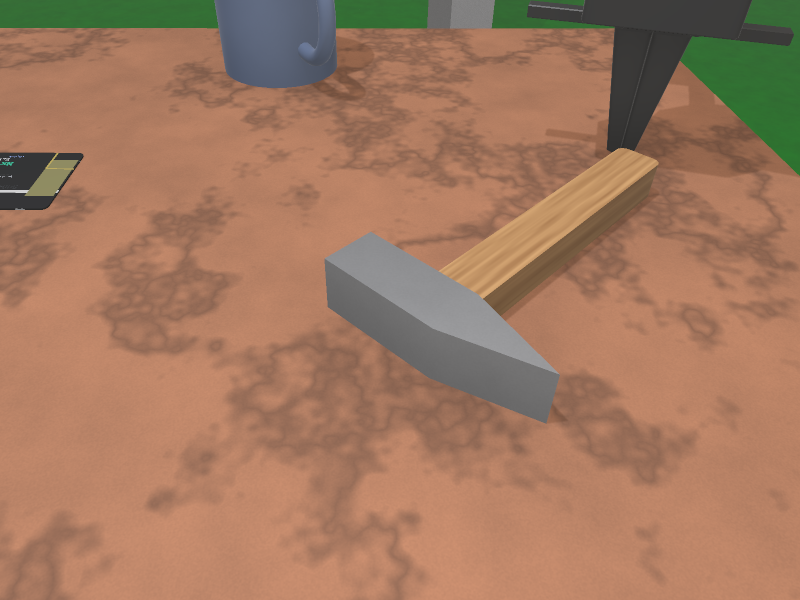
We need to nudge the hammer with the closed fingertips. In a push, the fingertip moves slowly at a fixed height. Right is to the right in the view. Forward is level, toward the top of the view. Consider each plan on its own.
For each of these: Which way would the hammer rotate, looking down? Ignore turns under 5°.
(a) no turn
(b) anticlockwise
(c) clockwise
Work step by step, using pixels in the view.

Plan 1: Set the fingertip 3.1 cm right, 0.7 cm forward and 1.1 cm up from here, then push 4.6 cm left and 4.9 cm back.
Center of mass: [435, 306]
Path: [677, 125] to [616, 169]
The line of the push goes through the center of mass.
That leaves almost no lever to turn it.
Answer: a

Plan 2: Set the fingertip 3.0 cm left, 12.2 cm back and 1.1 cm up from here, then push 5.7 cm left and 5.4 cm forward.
Center of mass: [435, 306]
Path: [629, 272] to [474, 196]
Looking along the push, its line passes 6.7 cm right of the center of mass.
Pushing on the right turns it counterclockwise.
Answer: b

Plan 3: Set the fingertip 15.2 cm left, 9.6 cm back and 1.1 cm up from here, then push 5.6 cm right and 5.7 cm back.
Center of mass: [435, 306]
Path: [328, 227] to [471, 321]
The line of the push goes through the center of mass.
That leaves almost no lever to turn it.
Answer: a

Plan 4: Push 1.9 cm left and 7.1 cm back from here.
Center of mass: [435, 306]
Path: [619, 149] to [617, 221]
Looking along the push, its line passes 6.7 cm left of the center of mass.
Pushing on the left turns it clockwise.
Answer: c

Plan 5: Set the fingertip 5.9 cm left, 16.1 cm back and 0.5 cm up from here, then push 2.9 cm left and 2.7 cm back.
Center of mass: [435, 306]
Path: [575, 351] to [503, 411]
Looking along the push, its line passes 4.8 cm left of the center of mass.
Pushing on the left turns it clockwise.
Answer: c
